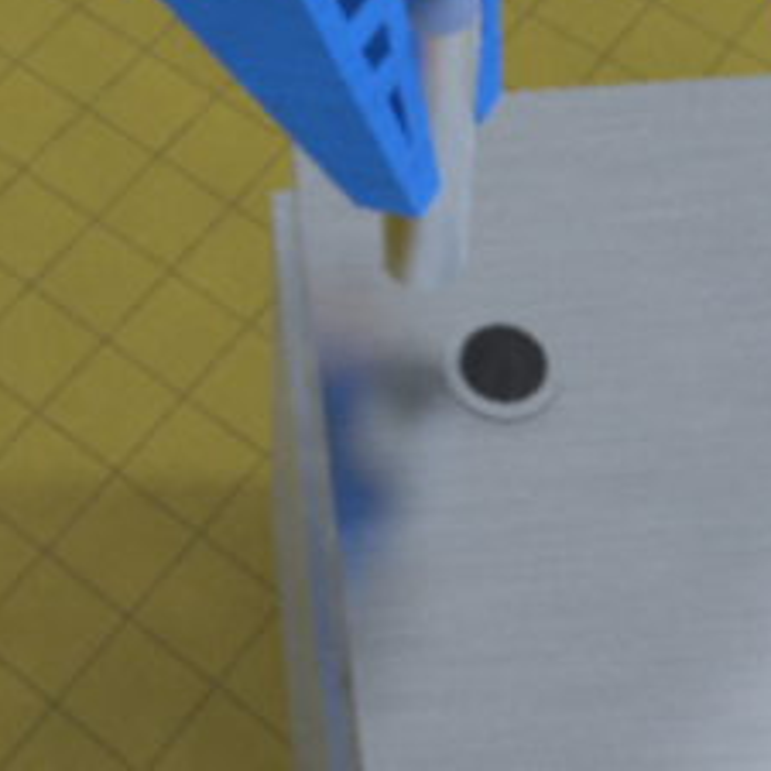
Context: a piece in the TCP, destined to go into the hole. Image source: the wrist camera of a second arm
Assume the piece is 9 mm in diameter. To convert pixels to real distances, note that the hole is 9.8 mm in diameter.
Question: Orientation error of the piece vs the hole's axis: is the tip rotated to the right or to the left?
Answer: right

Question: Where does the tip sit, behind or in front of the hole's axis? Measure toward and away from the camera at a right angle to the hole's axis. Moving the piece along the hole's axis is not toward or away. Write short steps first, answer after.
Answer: Tip at [422, 254], hole at [502, 363]
Gap along the axis ≈ 13.2 mm
Pushed straight in, it lands at [415, 318]
Its miss has a component of 30.3 px away from the viewer
Scale that way ≈ 8.0 px/mm
Offset = 30.3 / 8.0 = 3.8 mm
Final answer: behind

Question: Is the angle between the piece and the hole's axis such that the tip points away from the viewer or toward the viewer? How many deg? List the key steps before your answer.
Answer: Tip at [422, 254]
30 mm back along its center line: [430, 63]
If it were straight, that would be at [440, 83]
The difference has a component of 19.4 px away from the viewer
At about 8.37 px/mm, that's 19.4 / 8.37 = 2.3 mm
Its rear end leans asin(2.3 / 30) = 4° that way, so its tip points toward the viewer
Final answer: toward, 4°

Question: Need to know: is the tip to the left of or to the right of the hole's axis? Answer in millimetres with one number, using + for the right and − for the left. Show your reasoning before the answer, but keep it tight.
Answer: Tip at [422, 254], hole at [502, 363]
Gap along the axis ≈ 13.2 mm
Pushed straight in, it lands at [415, 318]
Its miss has a component of 92.7 px to the left
Scale that way ≈ 9.2 px/mm
Offset = 92.7 / 9.2 = 10.1 mm
Final answer: -10.1

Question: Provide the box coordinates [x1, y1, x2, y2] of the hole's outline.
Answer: [458, 324, 548, 403]

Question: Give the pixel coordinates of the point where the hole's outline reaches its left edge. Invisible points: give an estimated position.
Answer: [458, 356]

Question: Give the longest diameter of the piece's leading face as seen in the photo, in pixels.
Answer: 85 px

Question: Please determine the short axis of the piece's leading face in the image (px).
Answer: 68 px

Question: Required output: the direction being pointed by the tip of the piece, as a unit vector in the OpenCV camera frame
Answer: [0.03, 0.71, 0.70]
